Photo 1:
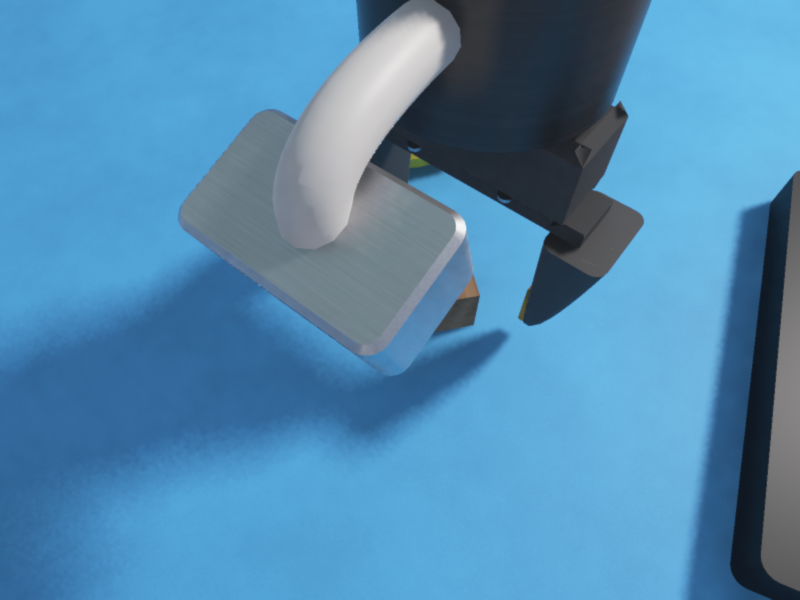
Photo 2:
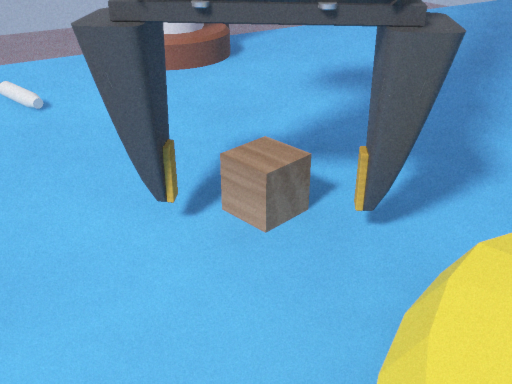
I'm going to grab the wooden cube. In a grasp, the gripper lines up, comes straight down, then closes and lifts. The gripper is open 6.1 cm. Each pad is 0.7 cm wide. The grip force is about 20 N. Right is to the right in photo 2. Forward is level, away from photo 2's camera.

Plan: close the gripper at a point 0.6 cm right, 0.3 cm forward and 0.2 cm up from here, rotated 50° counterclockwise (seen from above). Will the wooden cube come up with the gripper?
Yes
